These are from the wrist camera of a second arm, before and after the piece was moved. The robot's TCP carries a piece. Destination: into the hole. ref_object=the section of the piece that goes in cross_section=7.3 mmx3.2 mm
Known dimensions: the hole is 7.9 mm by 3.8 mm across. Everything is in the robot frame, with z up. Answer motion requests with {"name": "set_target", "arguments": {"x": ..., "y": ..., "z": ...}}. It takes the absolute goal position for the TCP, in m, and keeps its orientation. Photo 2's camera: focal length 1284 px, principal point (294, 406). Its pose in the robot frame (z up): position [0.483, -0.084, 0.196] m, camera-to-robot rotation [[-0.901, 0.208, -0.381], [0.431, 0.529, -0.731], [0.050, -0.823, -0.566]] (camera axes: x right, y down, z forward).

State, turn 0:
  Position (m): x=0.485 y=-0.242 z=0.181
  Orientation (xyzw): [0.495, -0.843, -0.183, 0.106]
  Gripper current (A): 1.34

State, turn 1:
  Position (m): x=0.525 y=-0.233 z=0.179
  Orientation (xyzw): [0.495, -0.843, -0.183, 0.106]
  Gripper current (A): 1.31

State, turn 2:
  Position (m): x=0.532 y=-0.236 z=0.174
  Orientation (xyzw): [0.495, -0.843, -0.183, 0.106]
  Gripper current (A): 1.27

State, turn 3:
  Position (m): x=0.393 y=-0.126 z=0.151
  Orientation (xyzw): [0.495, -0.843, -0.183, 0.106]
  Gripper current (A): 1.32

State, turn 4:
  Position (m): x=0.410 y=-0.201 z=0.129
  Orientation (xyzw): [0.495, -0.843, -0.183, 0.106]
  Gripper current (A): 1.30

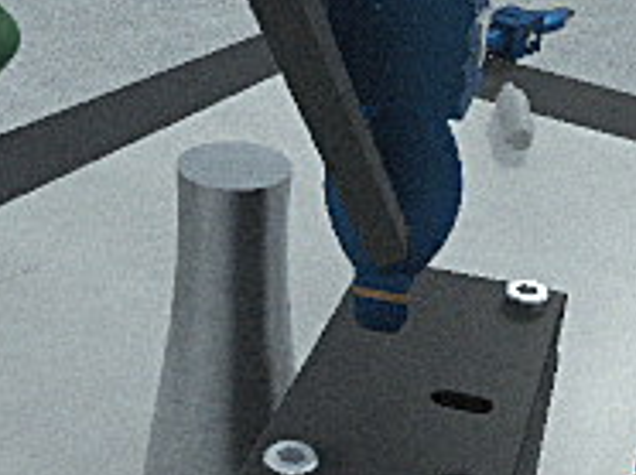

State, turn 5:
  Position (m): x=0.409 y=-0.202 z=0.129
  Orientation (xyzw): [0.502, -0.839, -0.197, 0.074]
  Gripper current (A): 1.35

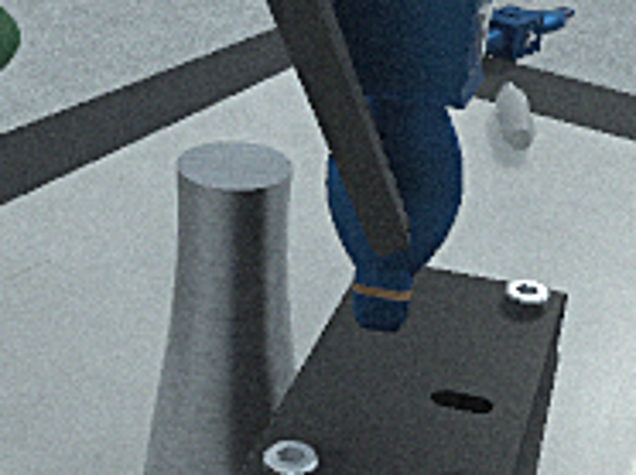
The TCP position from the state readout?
x=0.409 y=-0.202 z=0.129
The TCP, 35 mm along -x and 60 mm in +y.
{"name": "set_target", "arguments": {"x": 0.374, "y": -0.142, "z": 0.129}}
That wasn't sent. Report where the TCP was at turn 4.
x=0.410 y=-0.201 z=0.129
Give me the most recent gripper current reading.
1.35 A
